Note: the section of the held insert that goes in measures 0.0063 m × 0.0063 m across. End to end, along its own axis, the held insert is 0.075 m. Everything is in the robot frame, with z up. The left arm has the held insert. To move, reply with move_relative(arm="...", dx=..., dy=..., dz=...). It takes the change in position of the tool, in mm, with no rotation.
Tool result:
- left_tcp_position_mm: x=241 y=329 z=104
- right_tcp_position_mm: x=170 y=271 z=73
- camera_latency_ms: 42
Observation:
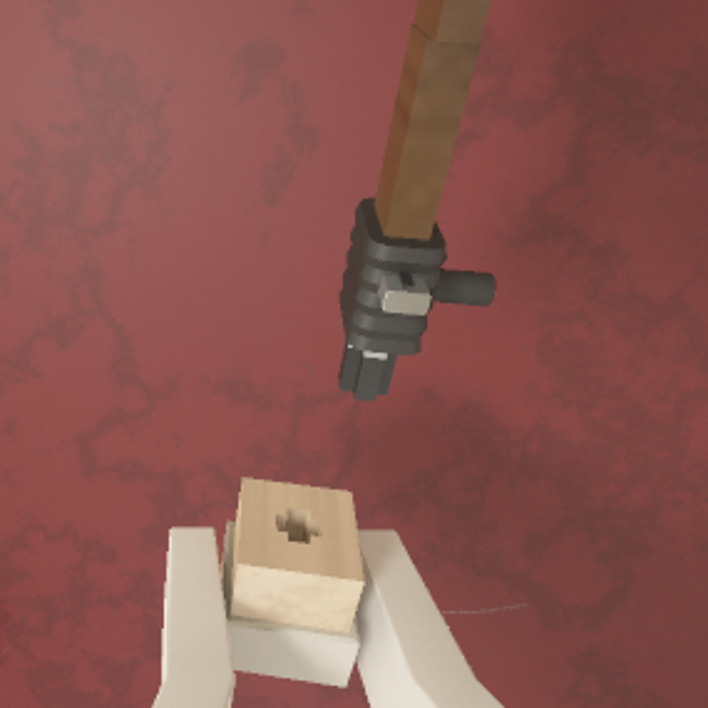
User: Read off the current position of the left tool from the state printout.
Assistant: x=241 y=329 z=104
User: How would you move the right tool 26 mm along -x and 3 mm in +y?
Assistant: move_relative(arm="right", dx=-26, dy=3, dz=0)
